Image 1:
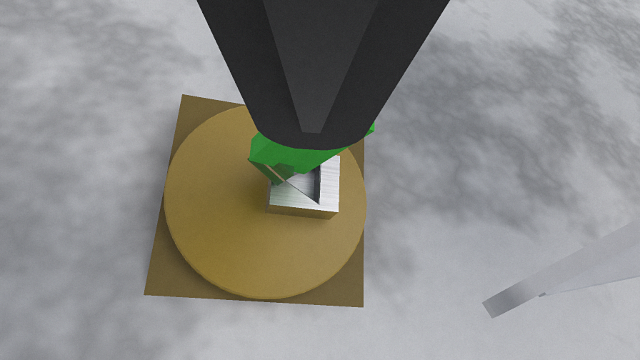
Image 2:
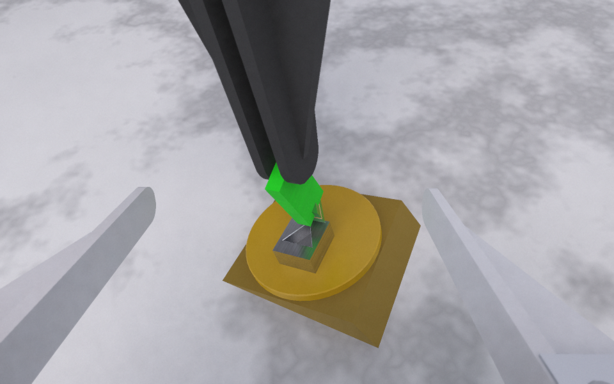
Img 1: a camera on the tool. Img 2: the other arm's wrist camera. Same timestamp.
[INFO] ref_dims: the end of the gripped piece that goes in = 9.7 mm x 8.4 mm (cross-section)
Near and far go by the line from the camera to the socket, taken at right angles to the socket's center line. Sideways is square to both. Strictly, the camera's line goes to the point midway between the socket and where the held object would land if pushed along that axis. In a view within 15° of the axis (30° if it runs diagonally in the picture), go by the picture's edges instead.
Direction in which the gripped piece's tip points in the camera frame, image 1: [-0.52, 0.29, 0.80]
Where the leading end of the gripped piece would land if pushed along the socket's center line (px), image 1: (267, 167)
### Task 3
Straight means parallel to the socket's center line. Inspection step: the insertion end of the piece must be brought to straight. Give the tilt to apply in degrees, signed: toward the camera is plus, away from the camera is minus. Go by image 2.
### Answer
13°
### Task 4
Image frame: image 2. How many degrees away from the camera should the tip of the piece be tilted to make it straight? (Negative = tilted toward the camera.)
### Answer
-13°
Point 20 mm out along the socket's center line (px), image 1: (327, 147)
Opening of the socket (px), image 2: (301, 235)
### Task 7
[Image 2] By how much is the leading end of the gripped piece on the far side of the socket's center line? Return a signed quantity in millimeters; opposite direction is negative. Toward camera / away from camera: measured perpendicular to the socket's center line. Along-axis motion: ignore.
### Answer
+6.2
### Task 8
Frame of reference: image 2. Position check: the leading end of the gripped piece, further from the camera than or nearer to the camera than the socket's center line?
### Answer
Further
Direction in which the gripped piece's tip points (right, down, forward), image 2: [0.36, 0.45, 0.82]
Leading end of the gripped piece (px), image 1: (268, 165)
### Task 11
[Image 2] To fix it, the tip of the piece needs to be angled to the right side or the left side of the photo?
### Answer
It needs to be angled to the left side.
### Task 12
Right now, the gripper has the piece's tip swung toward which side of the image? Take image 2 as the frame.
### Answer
Right
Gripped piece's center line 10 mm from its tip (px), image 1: (286, 151)
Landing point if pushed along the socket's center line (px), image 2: (317, 216)
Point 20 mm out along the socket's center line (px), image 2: (285, 198)
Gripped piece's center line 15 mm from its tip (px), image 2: (301, 196)
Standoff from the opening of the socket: 1.2 mm
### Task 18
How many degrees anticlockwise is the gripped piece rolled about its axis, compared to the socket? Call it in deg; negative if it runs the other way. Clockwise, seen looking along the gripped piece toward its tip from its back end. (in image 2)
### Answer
0
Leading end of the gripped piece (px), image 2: (316, 214)
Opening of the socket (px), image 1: (306, 179)
